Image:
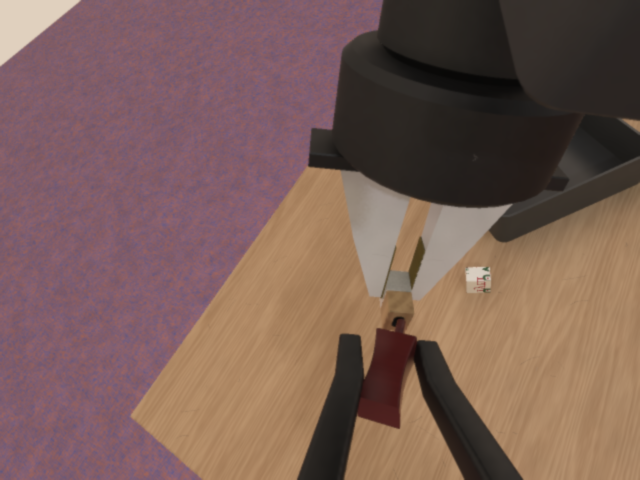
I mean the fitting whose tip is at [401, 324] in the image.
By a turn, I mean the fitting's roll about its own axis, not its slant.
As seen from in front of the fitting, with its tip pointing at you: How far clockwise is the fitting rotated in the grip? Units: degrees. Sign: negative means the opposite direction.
+13

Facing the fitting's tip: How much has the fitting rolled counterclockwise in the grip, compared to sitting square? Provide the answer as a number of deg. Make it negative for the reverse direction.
-13

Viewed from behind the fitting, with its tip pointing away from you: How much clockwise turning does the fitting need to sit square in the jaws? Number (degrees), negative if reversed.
+13

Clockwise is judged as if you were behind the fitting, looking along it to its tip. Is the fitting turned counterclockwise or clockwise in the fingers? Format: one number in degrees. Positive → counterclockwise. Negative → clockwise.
+13
